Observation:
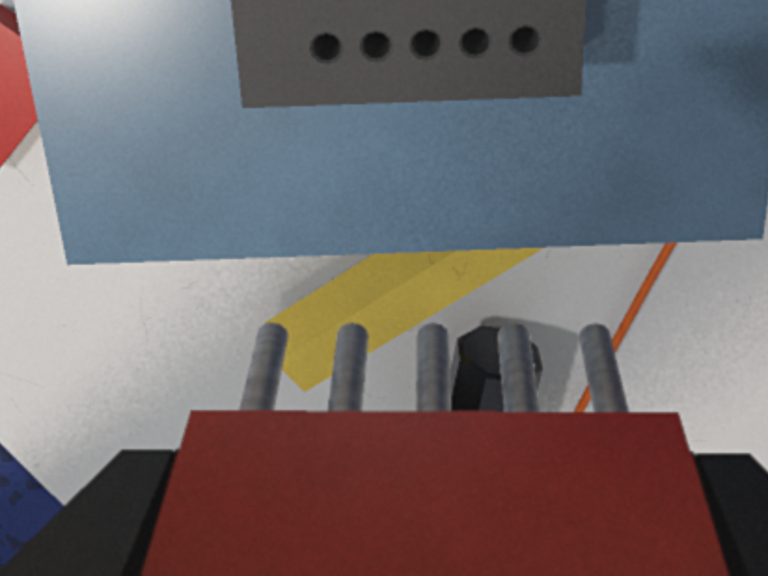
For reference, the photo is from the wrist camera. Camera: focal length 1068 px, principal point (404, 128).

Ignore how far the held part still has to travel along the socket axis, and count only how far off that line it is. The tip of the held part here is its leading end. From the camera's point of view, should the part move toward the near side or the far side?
Toward the near side.
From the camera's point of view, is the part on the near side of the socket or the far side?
The far side.
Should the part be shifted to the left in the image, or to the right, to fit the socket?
It should be shifted to the right.
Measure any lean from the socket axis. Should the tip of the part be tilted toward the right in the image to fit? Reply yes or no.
no
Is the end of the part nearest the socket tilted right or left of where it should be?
right
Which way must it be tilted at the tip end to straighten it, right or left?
left
